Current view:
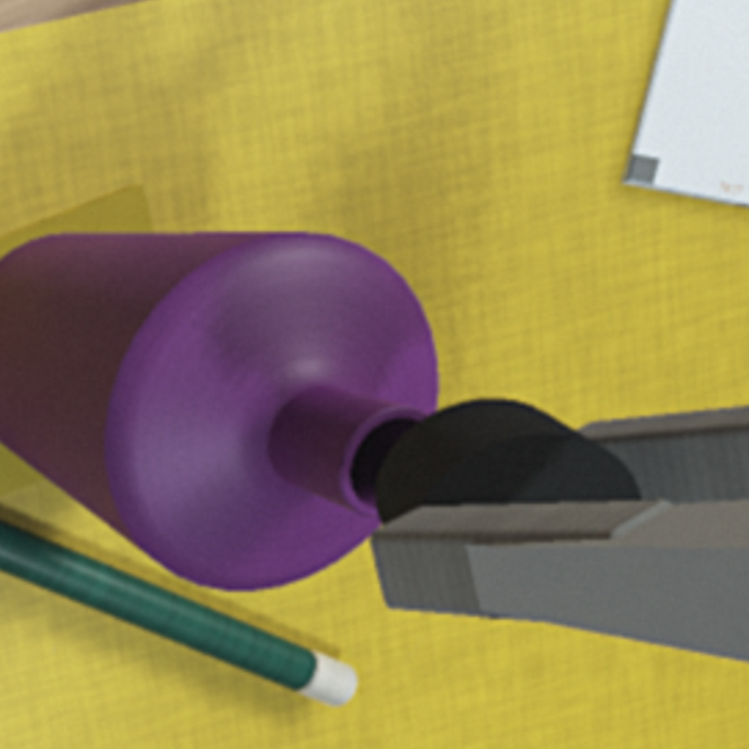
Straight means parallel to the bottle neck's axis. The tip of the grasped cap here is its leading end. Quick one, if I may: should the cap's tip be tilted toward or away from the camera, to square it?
Toward
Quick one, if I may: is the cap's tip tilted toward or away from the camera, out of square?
Away
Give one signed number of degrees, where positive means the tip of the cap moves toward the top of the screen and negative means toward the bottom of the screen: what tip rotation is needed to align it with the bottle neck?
-12
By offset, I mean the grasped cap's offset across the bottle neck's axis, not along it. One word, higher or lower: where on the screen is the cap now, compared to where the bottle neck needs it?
higher
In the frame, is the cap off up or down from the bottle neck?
up
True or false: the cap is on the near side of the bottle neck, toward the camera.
False
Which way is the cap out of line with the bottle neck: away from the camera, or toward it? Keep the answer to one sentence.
It is out of line away from the camera.
